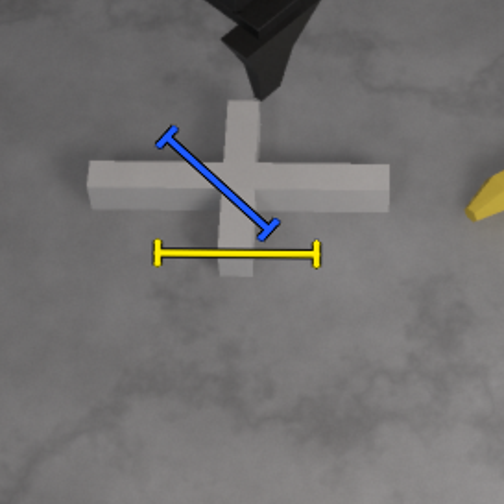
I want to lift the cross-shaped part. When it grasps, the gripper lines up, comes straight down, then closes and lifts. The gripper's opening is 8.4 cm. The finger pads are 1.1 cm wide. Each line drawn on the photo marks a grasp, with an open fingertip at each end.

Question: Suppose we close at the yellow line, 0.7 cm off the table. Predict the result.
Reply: It's held firmly, and lifts cleanly.
